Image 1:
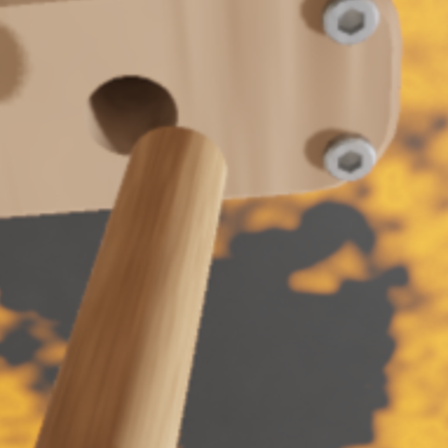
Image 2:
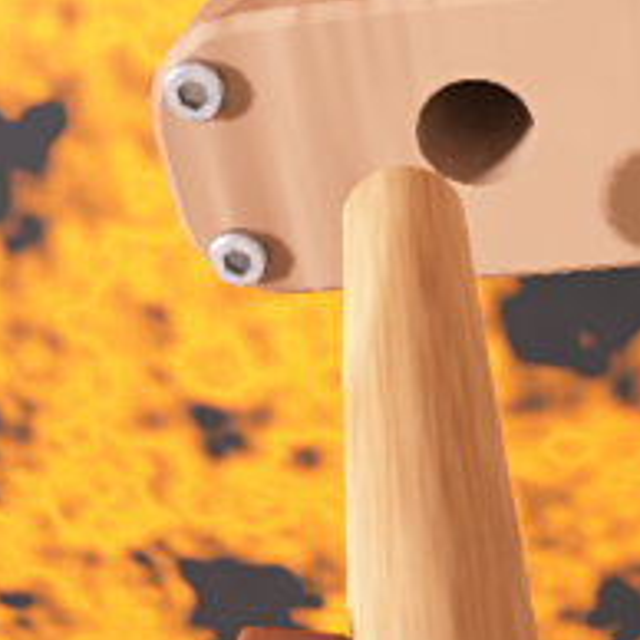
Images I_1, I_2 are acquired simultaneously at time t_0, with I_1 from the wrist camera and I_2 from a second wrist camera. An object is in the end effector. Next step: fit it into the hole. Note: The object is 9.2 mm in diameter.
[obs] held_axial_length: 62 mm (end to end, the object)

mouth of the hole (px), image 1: (131, 116)
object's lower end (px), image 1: (177, 167)
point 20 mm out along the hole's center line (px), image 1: (127, 232)
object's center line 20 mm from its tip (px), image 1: (141, 308)
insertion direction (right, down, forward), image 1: [0.02, -0.56, 0.83]
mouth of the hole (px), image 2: (475, 133)
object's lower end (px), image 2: (404, 220)
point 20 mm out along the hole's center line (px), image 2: (454, 262)
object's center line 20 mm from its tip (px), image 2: (417, 379)
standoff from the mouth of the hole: 11.8 mm
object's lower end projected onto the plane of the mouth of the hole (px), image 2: (421, 148)
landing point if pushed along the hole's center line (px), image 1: (175, 104)
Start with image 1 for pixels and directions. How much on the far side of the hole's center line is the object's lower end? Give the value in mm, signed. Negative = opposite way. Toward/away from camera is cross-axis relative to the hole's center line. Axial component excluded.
-1.4
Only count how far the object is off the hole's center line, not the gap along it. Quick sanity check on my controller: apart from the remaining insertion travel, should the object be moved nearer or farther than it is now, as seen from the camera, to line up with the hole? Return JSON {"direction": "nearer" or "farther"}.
{"direction": "farther"}
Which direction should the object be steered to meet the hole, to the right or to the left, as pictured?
It should be steered to the left.
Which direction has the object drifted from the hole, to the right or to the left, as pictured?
It has drifted to the right.
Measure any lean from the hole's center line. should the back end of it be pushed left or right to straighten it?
right
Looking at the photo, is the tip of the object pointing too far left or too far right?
It's pointing too far right.
